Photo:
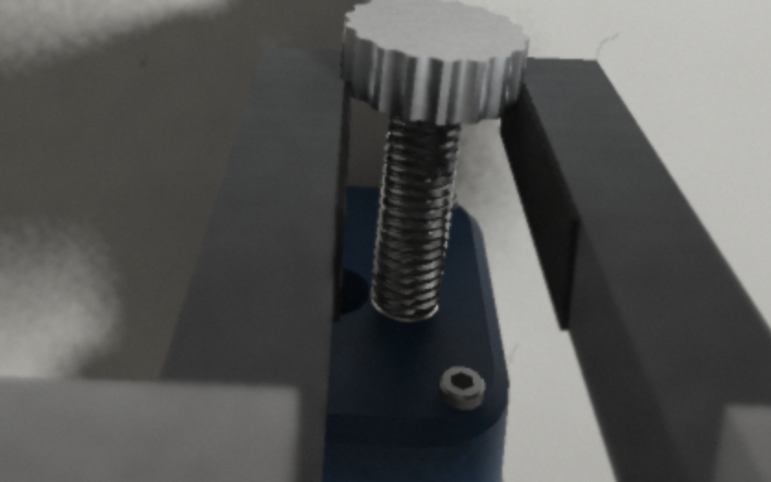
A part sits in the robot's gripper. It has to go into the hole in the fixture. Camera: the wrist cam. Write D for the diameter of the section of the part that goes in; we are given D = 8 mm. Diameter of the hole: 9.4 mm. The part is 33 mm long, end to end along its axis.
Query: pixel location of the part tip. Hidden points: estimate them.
x=404, y=302
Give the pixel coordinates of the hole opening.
x=329, y=290
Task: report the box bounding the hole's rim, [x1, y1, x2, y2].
[289, 266, 369, 316]
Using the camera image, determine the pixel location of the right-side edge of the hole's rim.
x=369, y=292
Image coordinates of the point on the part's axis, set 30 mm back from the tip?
x=433, y=55
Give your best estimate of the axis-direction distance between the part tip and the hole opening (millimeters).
1 mm
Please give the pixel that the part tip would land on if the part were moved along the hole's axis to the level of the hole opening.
x=403, y=313
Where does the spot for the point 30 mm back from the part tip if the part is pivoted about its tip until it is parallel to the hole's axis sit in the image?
x=417, y=55
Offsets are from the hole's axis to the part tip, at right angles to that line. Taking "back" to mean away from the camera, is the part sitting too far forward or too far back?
too far forward
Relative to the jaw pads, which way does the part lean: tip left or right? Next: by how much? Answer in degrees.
left, 3 degrees
